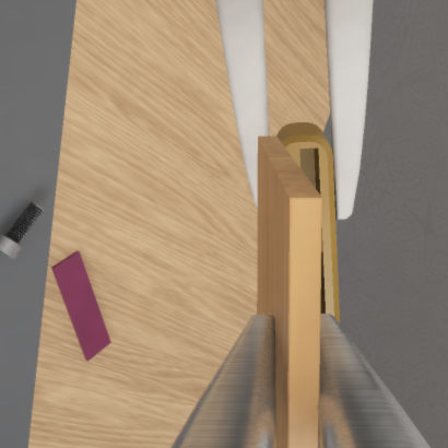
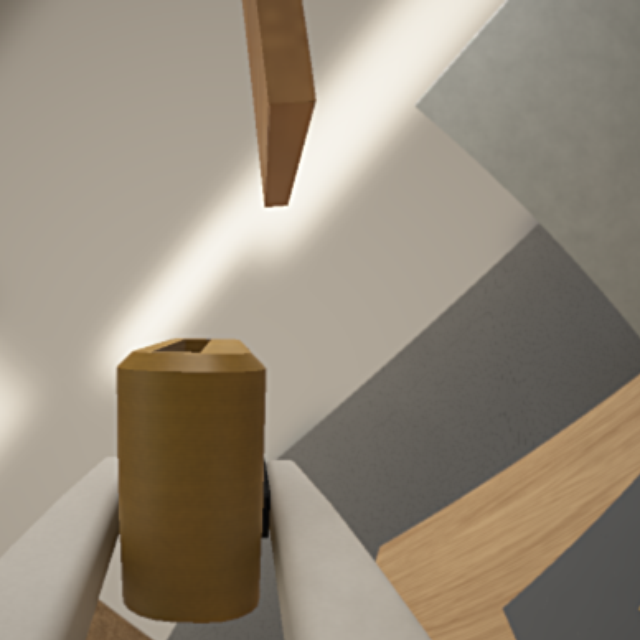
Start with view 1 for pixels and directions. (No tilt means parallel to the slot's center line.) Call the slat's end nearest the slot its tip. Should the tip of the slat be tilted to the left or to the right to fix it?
The tip should be tilted to the right.
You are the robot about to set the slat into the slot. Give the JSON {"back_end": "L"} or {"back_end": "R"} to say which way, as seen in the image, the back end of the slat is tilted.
{"back_end": "R"}
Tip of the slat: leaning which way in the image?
Left
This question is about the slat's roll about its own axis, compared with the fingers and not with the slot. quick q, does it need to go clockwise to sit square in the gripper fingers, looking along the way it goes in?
no
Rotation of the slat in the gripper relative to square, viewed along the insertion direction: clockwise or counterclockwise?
Clockwise
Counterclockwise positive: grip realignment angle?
+3°
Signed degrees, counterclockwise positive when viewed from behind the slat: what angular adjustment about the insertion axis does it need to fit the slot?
+3
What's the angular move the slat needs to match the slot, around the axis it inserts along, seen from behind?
3 degrees counterclockwise
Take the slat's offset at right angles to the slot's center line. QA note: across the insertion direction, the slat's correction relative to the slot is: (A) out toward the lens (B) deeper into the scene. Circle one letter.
B
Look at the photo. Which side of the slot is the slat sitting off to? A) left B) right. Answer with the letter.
A
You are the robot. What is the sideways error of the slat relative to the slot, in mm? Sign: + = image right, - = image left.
-14.2 mm
